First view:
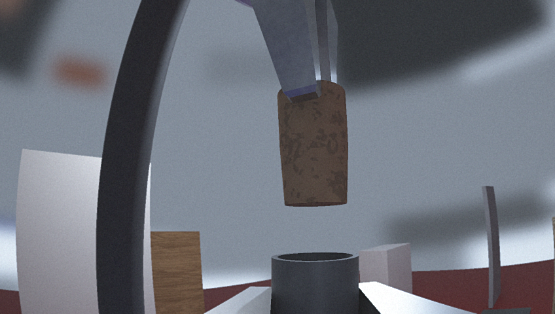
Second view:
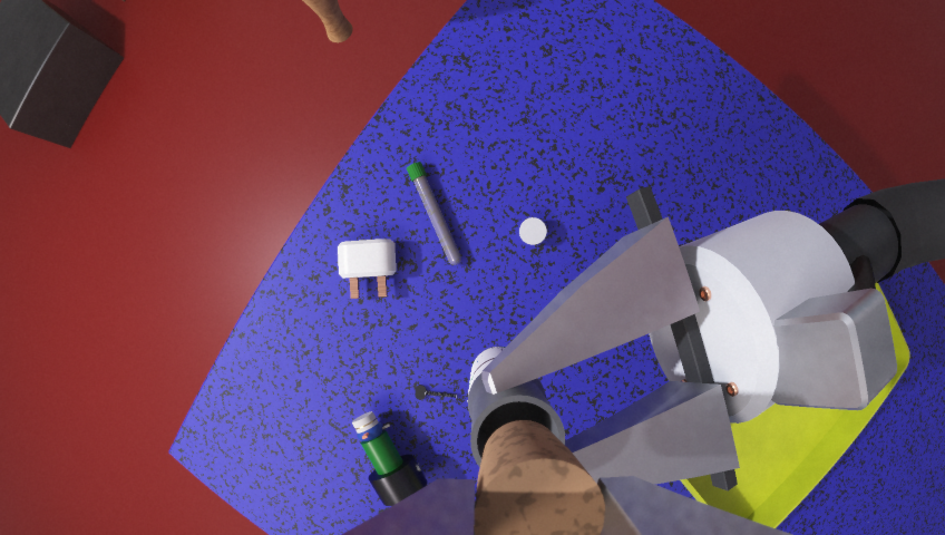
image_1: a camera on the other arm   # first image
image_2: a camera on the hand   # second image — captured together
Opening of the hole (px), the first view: (315, 256)
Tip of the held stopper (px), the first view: (315, 204)
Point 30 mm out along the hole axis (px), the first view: (312, 156)
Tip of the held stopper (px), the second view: (522, 457)
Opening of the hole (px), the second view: (518, 441)
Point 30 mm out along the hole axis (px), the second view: (529, 480)
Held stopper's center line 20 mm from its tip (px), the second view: (531, 487)
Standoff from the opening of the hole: 15 mm
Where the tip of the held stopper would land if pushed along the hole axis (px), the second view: (517, 439)
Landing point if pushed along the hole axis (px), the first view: (316, 256)

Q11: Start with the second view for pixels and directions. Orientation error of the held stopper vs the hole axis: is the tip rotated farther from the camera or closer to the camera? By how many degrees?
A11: 0 degrees

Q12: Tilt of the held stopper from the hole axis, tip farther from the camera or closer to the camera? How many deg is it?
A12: 0 degrees
